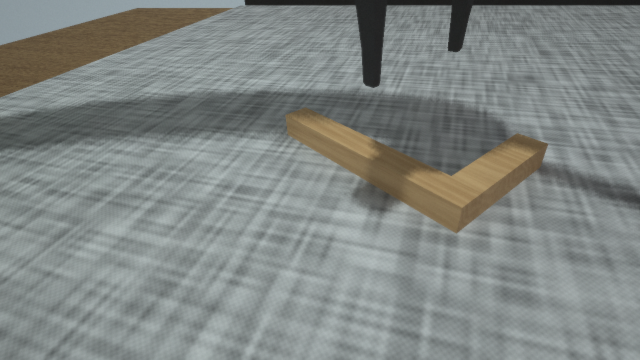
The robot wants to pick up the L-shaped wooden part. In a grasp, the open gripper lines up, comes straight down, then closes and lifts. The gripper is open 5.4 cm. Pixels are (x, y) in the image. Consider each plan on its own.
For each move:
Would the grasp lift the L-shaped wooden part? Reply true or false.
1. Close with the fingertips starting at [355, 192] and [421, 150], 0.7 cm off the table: true
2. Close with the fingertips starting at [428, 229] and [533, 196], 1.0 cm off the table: false
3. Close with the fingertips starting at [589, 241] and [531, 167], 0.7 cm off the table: false
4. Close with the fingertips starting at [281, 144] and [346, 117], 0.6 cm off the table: true
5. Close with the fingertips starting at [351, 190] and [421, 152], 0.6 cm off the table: true
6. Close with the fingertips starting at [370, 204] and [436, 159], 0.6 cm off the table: true
